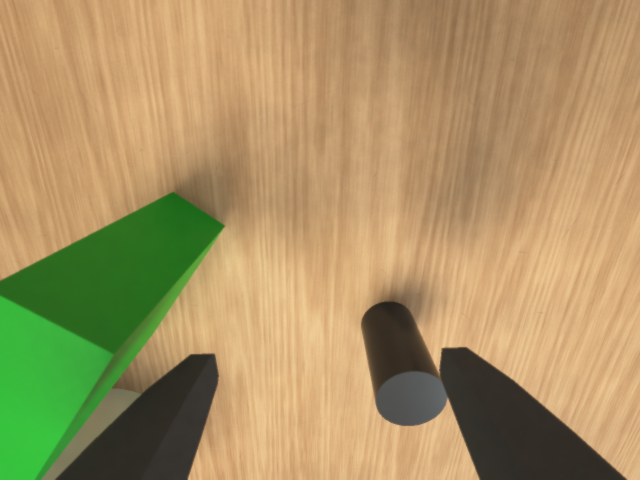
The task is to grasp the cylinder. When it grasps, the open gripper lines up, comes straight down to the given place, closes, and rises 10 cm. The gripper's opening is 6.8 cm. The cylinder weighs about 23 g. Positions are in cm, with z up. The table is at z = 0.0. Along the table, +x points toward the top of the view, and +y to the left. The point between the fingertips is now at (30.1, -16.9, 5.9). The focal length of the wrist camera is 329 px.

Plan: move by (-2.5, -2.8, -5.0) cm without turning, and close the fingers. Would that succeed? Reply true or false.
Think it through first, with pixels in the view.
Open fingertips: (312, 332) and (457, 328)
Their height above the table: 1.0 cm
Way in: clear.
The fingers overlap it by 3.7 cm from their tips.
Width at the pads: 2.6 cm
Once gripped, the pads press on it head-on.
Weight: about 23 g
Center of mass: (397, 356), 0.4 cm horizontally from the middle of where it's gripped
The pads can hold that.
Answer: true

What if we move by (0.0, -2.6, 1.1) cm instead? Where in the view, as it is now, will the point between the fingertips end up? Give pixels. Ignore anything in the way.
(424, 391)

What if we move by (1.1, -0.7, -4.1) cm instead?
(342, 270)

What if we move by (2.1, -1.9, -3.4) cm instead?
(377, 253)

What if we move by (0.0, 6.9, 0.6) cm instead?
(88, 377)
